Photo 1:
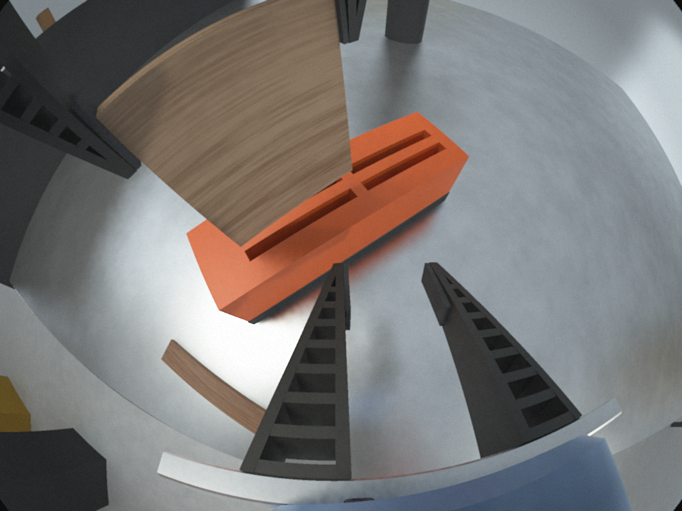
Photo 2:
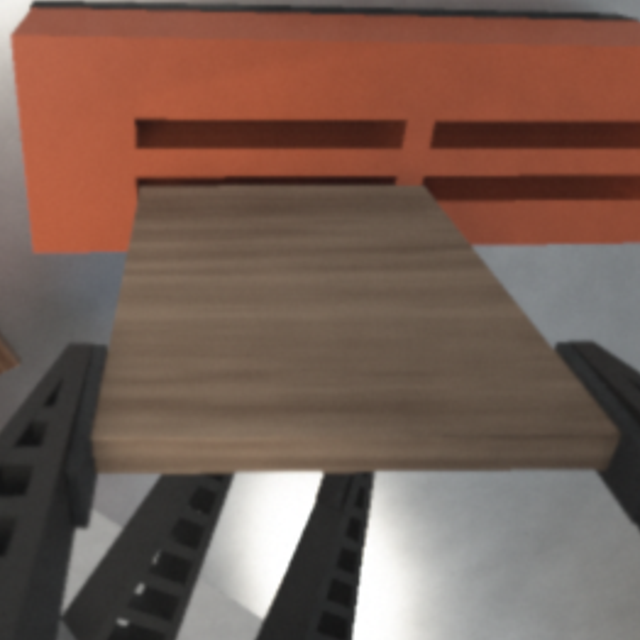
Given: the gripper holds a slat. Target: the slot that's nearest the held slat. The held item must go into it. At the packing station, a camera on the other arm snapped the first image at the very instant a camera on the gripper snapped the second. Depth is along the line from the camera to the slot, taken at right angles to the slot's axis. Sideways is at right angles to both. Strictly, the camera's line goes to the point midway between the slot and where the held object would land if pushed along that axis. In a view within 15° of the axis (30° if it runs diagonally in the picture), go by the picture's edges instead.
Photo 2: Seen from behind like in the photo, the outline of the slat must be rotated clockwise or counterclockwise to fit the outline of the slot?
clockwise
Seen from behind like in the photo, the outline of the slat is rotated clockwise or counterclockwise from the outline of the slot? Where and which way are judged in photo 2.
counterclockwise
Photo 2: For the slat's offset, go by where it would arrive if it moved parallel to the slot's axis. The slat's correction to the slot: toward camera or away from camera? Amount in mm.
Away from camera, 3.1 mm.
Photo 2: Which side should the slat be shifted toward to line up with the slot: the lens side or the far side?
the far side
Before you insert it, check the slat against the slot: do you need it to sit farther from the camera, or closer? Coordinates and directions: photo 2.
Farther
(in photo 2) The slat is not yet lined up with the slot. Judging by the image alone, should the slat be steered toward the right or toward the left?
Toward the left
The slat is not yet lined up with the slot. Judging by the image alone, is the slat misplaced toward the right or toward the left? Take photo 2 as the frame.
Toward the right
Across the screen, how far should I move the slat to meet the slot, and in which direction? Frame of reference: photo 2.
1.9 mm to the left
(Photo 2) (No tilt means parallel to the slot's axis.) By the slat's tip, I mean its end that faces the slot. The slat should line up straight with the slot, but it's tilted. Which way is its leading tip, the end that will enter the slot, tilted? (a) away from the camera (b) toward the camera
a
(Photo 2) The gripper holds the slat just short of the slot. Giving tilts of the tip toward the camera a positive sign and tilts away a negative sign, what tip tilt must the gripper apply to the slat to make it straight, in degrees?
+2.8°
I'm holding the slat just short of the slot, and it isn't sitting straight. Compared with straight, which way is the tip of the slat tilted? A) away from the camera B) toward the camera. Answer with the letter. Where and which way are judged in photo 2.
A
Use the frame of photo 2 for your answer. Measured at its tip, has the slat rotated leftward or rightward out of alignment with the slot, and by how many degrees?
Rightward, 4.6°
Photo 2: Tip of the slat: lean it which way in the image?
Left
